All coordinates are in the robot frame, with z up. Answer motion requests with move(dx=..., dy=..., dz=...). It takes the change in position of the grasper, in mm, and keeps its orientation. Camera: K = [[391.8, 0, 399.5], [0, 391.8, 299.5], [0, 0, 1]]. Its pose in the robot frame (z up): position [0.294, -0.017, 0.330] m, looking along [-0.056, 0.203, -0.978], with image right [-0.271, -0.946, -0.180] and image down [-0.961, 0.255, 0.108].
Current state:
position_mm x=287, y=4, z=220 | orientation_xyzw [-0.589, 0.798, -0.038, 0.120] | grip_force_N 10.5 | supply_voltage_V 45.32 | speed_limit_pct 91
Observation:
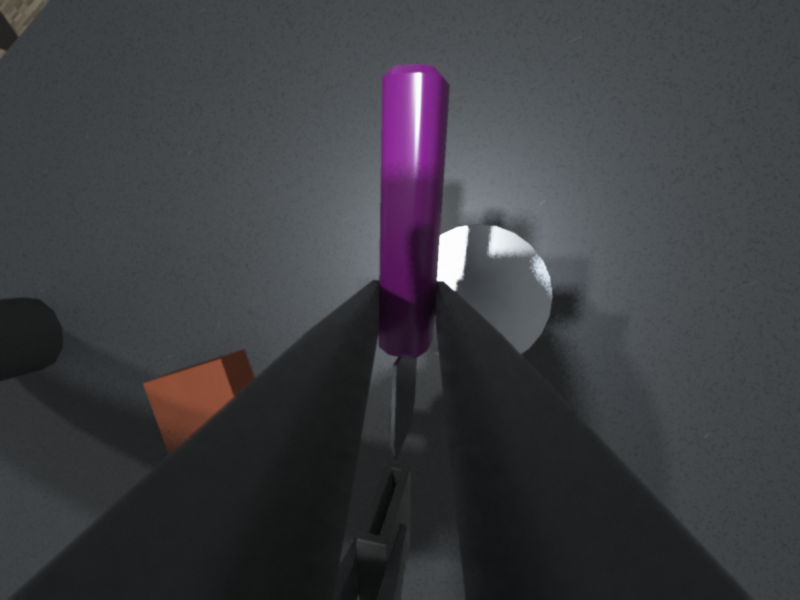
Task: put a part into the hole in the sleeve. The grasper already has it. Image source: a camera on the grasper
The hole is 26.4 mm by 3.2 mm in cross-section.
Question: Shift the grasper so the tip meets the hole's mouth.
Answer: move(dx=-16, dy=9, dz=3)

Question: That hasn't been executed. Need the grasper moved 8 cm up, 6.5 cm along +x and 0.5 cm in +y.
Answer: move(dx=65, dy=5, dz=80)
